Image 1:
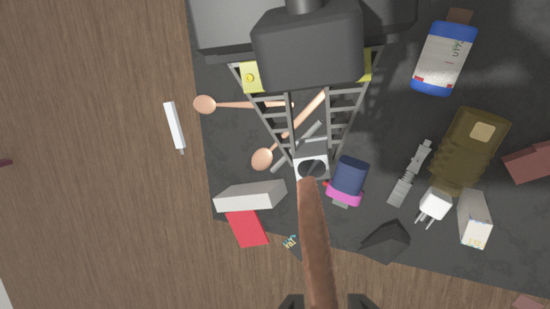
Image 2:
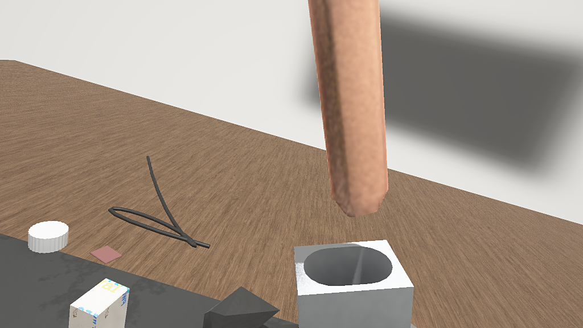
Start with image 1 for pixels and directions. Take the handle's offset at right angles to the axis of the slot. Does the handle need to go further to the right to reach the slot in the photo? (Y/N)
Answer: Y
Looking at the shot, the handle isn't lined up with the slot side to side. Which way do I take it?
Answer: Right
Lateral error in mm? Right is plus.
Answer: -2 mm
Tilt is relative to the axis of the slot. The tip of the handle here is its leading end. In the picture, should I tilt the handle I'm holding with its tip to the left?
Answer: No
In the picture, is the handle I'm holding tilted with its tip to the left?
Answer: Yes
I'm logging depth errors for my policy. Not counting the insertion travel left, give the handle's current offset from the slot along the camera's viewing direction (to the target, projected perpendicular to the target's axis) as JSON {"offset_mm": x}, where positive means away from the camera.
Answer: {"offset_mm": 3}
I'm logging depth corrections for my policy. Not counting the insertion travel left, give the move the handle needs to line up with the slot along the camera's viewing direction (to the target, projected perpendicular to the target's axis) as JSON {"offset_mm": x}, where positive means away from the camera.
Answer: {"offset_mm": -3}
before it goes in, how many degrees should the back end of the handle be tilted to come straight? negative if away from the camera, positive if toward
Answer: -4°
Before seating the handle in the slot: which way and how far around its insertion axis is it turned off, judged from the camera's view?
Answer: counterclockwise 9°
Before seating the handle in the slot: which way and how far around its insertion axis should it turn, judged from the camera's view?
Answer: clockwise 9°
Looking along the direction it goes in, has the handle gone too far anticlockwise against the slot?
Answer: Yes
